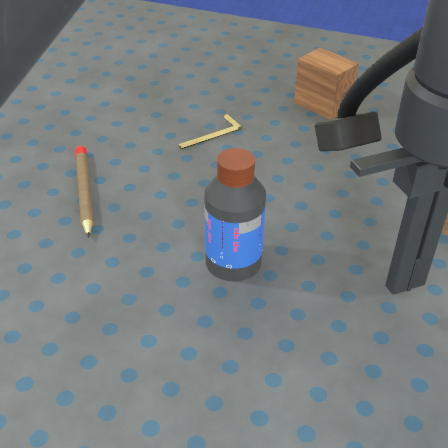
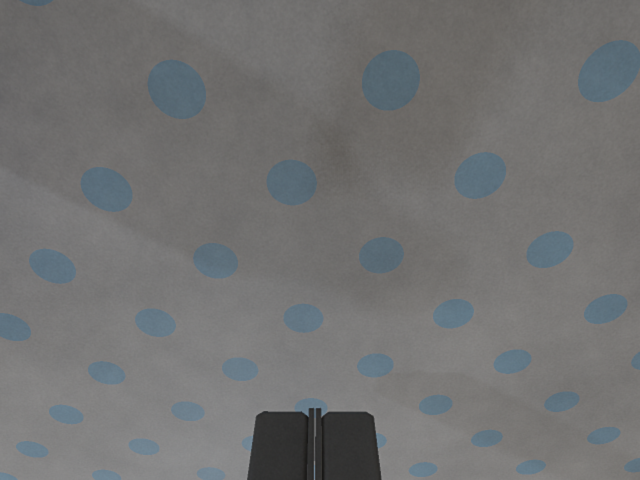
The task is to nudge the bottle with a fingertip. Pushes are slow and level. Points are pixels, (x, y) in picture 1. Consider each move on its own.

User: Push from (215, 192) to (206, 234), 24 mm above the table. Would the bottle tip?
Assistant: No

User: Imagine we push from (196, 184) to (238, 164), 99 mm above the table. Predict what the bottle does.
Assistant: It starts to tip over.

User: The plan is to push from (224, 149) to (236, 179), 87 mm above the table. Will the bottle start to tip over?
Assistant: Yes.
